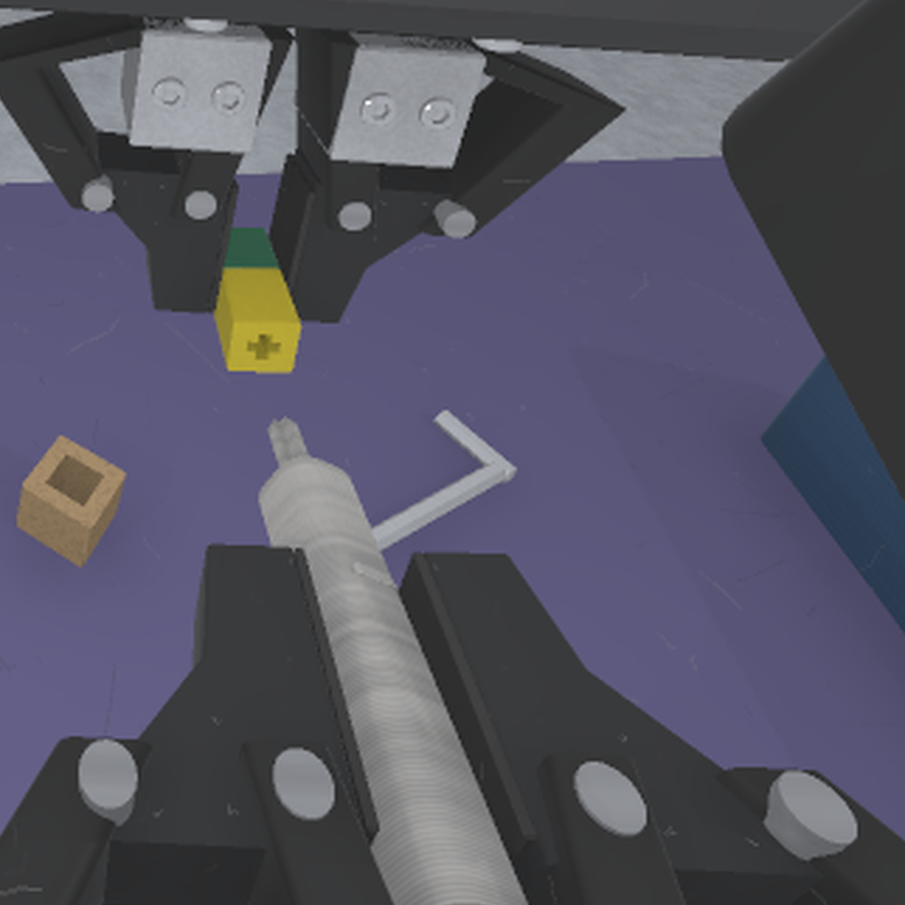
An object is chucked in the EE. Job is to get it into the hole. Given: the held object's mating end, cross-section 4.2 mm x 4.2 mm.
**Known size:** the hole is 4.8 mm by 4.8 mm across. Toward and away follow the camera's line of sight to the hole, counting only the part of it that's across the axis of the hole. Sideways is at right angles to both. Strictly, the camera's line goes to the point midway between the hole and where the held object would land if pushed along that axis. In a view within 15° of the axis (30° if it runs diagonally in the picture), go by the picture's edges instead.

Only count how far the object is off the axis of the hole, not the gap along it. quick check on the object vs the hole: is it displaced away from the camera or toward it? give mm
away from the camera, 2.3 mm
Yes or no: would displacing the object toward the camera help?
Yes
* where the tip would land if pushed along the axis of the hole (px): (261, 359)
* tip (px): (281, 425)
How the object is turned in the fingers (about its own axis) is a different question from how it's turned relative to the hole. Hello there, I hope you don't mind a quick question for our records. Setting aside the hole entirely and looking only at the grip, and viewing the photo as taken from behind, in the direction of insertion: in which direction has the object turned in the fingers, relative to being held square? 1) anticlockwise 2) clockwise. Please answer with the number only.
2
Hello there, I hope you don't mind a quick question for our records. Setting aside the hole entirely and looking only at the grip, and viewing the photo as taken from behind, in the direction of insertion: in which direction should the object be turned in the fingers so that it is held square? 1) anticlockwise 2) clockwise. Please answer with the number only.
1
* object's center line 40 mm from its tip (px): (390, 738)
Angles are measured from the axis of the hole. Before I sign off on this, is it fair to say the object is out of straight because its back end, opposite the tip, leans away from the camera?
No
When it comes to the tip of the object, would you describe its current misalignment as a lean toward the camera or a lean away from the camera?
Away
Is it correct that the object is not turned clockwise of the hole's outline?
No
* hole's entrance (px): (263, 347)
